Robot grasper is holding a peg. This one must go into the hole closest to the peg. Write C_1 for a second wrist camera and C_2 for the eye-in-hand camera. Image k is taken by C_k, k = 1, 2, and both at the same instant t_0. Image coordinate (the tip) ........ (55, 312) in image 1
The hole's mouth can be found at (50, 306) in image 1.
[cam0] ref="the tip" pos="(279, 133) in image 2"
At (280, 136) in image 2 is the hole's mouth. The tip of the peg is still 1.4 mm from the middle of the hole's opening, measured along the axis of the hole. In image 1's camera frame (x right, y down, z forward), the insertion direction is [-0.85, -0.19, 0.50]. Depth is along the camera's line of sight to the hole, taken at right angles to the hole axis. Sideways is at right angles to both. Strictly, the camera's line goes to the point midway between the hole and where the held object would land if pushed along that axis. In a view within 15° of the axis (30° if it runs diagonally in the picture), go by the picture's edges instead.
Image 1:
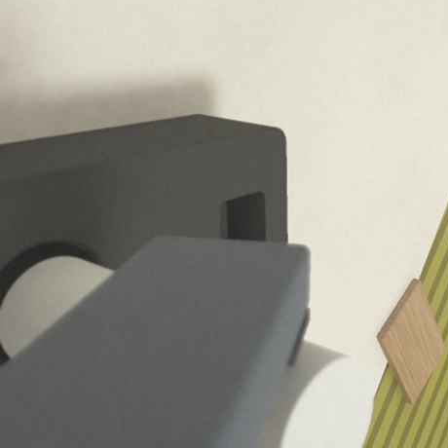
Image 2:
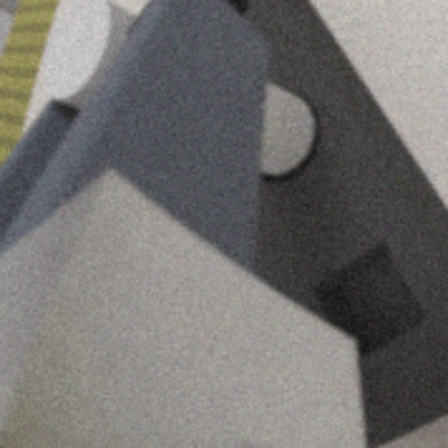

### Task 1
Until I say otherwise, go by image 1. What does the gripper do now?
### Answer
It's lined up and straight, so push it straight in.
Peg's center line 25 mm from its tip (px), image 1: (147, 351)
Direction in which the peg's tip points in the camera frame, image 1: [-0.85, -0.19, 0.50]
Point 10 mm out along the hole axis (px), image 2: (255, 127)
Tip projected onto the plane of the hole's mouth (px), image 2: (282, 134)
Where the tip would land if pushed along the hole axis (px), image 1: (50, 310)

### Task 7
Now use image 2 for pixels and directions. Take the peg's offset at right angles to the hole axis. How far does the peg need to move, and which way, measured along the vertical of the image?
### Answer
0.7 mm toward the bottom

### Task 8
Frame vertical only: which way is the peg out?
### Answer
Toward the top
